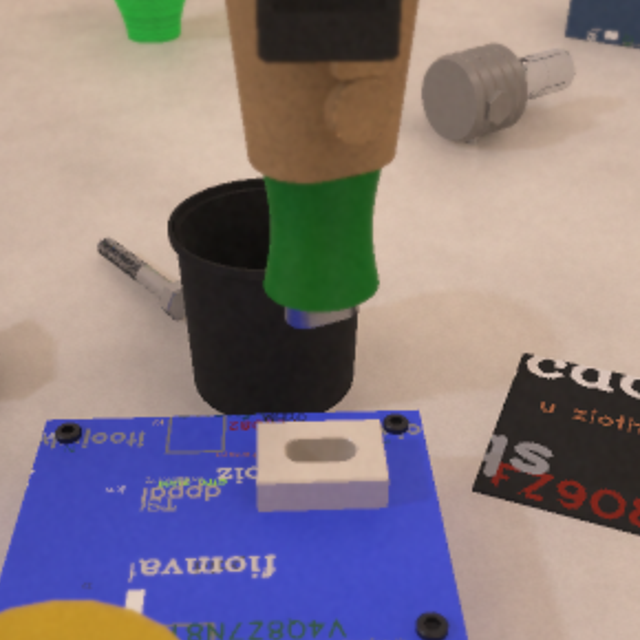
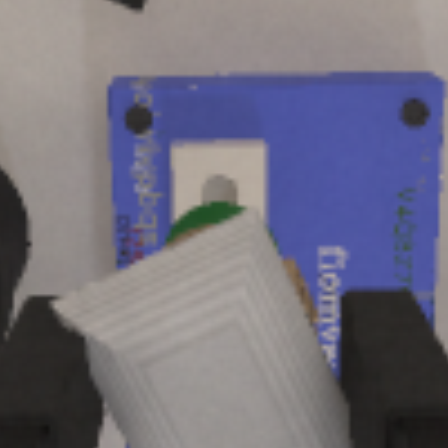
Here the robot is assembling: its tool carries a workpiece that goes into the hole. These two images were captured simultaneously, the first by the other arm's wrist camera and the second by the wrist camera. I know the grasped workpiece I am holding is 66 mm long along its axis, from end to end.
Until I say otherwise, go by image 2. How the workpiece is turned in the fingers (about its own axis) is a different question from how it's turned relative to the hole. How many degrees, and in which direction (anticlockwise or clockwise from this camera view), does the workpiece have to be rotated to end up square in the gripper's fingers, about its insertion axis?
24°, clockwise
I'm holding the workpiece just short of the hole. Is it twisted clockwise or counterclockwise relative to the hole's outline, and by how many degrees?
Counterclockwise, 24 degrees.
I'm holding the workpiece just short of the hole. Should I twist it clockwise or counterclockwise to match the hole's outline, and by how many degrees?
Clockwise, 24 degrees.
